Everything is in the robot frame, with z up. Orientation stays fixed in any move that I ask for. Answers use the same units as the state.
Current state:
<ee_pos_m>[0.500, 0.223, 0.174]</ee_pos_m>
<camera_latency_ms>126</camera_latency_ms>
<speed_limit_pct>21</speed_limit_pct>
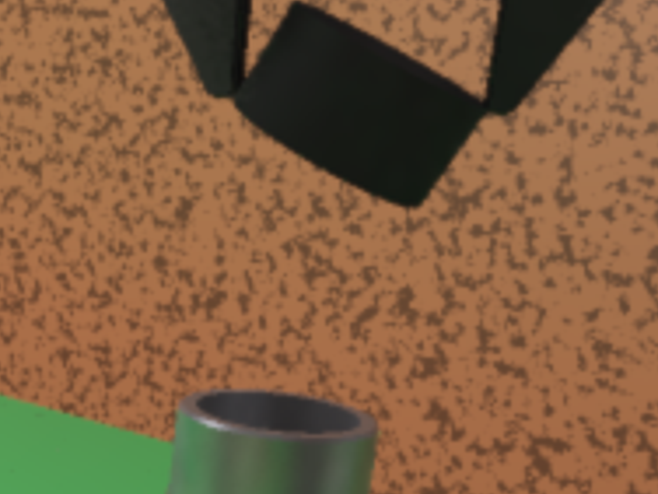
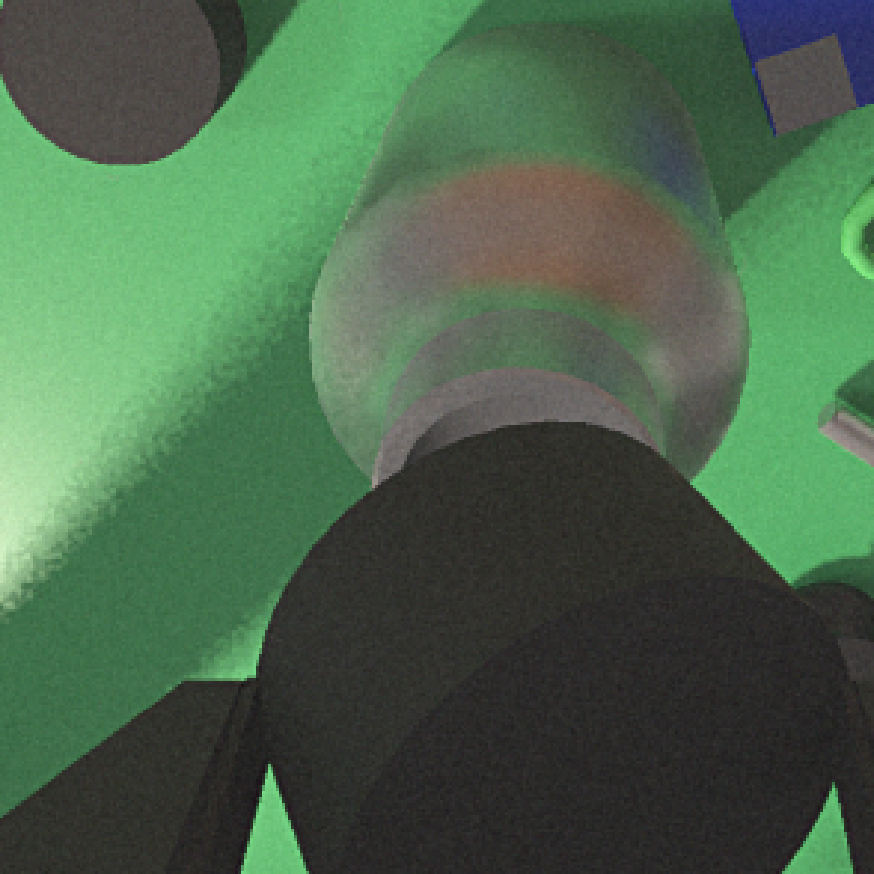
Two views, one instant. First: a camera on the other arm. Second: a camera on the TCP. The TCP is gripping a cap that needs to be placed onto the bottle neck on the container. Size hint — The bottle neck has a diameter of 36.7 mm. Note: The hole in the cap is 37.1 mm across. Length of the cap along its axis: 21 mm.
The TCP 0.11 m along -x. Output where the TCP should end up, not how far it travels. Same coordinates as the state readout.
[0.390, 0.223, 0.174]
